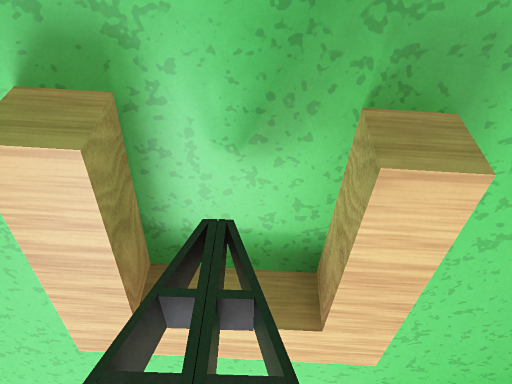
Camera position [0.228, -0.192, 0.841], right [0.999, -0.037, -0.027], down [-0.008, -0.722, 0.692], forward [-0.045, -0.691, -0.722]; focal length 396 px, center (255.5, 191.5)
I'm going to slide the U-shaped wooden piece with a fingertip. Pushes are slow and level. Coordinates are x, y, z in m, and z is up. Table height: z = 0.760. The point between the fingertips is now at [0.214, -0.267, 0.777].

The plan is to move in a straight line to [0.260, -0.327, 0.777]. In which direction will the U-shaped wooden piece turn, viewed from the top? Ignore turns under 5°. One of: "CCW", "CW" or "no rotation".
CW
